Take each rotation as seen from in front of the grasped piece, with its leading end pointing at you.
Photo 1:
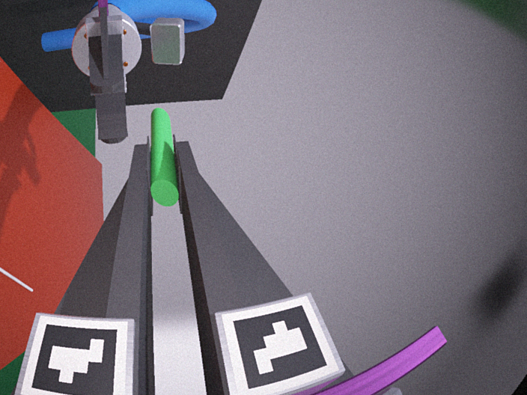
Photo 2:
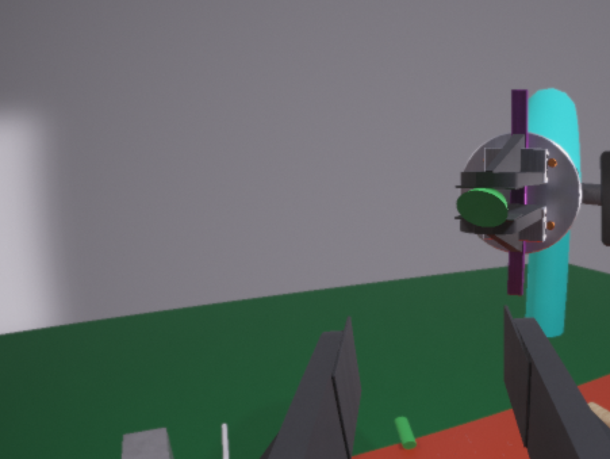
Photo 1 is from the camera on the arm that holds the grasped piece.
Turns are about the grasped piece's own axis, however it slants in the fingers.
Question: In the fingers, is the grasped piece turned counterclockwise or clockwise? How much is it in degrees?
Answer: Clockwise, 15 degrees
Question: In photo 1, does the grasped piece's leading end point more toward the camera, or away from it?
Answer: Away
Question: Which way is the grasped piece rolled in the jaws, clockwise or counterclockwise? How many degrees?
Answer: Clockwise, 15 degrees
